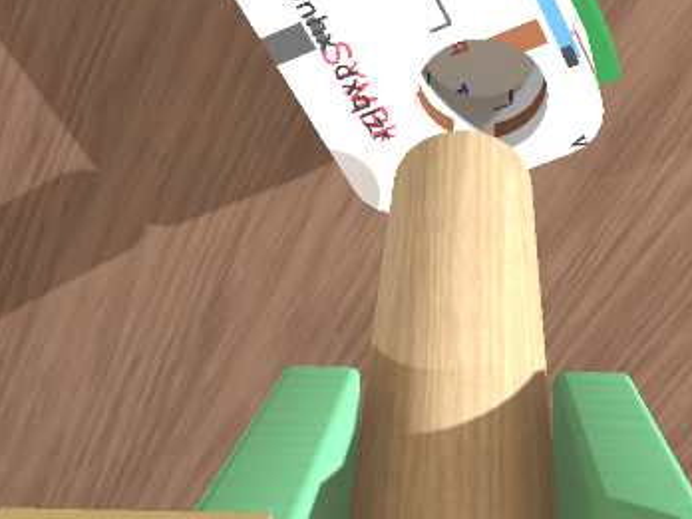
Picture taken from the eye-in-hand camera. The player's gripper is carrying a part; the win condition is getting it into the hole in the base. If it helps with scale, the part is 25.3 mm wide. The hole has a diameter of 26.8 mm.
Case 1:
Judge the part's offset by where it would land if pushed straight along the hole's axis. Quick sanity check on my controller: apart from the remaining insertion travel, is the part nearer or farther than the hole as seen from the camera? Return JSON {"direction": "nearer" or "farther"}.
{"direction": "farther"}
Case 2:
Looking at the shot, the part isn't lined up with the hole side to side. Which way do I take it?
Right
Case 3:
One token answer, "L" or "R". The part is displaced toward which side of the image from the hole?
L
